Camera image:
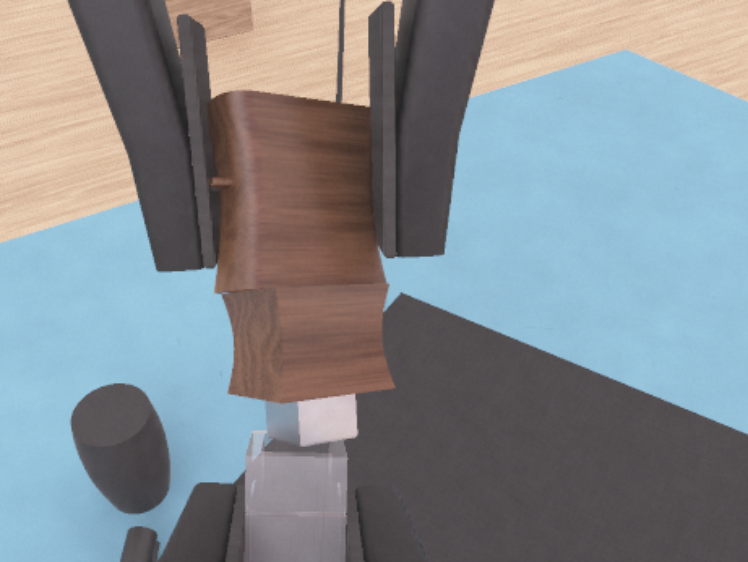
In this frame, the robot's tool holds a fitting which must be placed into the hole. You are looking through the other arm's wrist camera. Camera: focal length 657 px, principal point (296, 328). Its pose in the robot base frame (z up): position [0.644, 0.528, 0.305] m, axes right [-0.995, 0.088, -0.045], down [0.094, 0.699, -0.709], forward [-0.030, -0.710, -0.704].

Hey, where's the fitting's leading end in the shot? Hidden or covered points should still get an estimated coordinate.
(311, 437)

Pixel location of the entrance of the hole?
(296, 442)

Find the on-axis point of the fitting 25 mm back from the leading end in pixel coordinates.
(303, 286)

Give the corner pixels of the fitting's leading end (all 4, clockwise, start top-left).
(269, 438), (321, 429), (355, 437), (301, 447)

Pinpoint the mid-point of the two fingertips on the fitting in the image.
(299, 252)

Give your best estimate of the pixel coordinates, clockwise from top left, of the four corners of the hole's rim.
(264, 433), (329, 434), (332, 453), (260, 451)

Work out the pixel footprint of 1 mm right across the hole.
6.1

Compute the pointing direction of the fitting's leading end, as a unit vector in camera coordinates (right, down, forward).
[0.06, 1.00, 0.02]

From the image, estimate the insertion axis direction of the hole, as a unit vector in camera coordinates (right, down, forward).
[-0.02, 1.00, 0.09]

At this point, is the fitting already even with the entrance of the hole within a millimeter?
yes

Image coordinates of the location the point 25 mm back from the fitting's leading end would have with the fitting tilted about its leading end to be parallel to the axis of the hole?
(314, 285)

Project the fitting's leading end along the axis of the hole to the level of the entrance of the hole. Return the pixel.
(311, 442)

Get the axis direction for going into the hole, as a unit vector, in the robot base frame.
[0.11, 0.63, -0.77]

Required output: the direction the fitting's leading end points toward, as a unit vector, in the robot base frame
[0.04, 0.69, -0.73]

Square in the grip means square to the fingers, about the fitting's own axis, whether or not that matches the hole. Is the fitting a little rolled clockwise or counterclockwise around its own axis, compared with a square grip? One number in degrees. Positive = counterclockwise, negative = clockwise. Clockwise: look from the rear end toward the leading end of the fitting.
31.2

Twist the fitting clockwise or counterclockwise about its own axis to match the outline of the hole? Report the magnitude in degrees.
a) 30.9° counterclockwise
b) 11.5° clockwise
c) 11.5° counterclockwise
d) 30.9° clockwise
d

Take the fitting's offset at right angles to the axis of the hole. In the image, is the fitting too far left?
No

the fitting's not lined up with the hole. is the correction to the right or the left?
to the left

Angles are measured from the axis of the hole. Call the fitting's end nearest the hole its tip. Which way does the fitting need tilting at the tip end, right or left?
Left

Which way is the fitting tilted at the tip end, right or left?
Right

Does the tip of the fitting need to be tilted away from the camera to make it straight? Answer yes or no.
yes

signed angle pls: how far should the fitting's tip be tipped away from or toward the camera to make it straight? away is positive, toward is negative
+4.1°

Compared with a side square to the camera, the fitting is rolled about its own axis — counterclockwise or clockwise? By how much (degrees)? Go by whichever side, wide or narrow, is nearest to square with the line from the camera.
31.3° counterclockwise

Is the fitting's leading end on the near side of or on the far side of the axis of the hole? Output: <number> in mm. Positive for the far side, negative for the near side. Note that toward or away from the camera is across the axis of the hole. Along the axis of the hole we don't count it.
0.4

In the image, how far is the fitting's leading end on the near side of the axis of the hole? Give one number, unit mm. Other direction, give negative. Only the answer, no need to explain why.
-0.4

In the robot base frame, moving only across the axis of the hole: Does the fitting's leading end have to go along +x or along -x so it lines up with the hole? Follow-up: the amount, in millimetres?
2.4 mm +x
